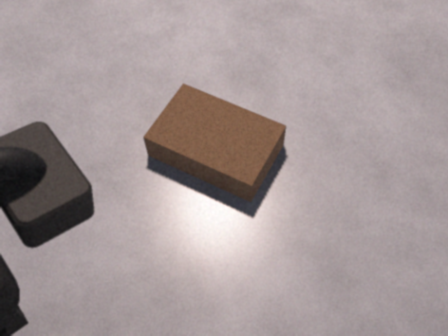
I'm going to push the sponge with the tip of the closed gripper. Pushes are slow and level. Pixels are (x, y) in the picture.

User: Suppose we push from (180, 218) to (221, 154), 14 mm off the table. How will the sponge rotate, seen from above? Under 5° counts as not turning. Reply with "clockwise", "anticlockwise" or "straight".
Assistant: anticlockwise
